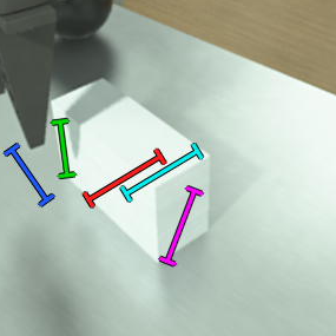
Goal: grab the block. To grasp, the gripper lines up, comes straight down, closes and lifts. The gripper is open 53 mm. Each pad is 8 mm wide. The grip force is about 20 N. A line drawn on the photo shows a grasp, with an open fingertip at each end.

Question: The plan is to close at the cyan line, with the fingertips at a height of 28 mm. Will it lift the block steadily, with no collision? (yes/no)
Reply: no
